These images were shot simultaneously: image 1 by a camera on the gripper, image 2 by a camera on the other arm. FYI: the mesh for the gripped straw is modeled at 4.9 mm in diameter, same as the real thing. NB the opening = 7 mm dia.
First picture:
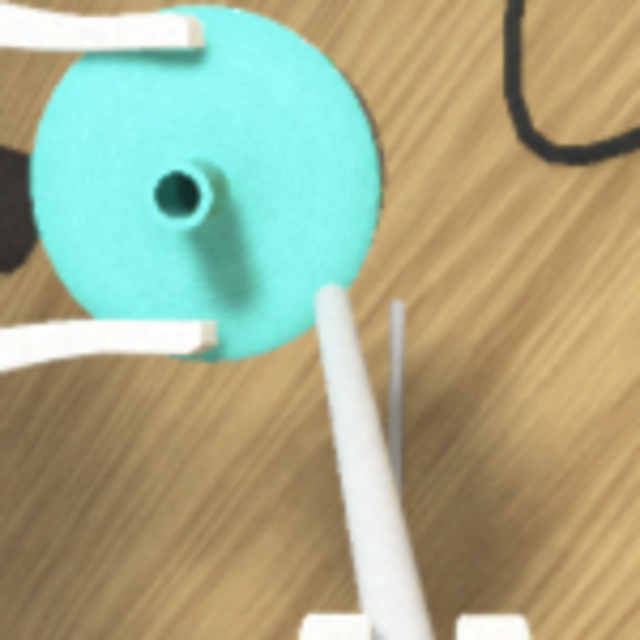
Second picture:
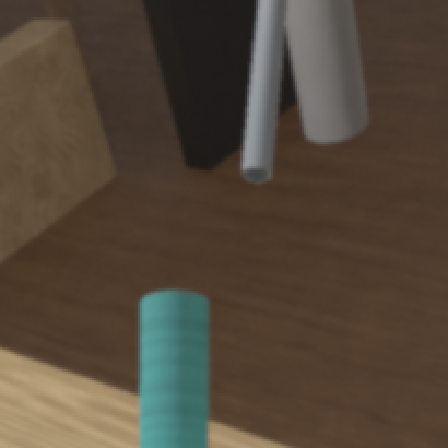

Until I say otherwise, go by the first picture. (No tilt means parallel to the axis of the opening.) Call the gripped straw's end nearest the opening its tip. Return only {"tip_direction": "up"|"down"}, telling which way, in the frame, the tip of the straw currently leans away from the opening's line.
{"tip_direction": "up"}
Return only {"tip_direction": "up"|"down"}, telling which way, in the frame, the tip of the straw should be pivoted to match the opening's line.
{"tip_direction": "down"}
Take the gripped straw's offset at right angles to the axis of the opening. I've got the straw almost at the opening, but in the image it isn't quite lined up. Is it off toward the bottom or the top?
bottom
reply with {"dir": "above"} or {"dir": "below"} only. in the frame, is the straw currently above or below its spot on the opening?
{"dir": "below"}
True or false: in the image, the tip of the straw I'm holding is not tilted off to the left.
False
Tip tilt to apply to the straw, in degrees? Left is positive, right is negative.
-4°
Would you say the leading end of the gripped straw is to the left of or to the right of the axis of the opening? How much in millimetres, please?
23 mm right
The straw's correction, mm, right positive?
-23 mm
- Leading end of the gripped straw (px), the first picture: (331, 302)
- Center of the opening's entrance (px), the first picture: (177, 195)
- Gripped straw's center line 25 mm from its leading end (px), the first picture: (339, 338)
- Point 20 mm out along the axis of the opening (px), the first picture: (161, 200)
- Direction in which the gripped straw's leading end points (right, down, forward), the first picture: [-0.08, -0.34, 0.94]
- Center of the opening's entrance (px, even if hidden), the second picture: (175, 302)
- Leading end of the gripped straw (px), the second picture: (256, 174)
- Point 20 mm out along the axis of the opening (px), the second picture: (176, 168)
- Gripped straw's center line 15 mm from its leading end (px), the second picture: (264, 94)
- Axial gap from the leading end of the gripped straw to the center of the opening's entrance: 30 mm
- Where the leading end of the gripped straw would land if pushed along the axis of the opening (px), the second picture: (257, 350)
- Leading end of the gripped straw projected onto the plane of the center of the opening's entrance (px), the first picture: (340, 286)
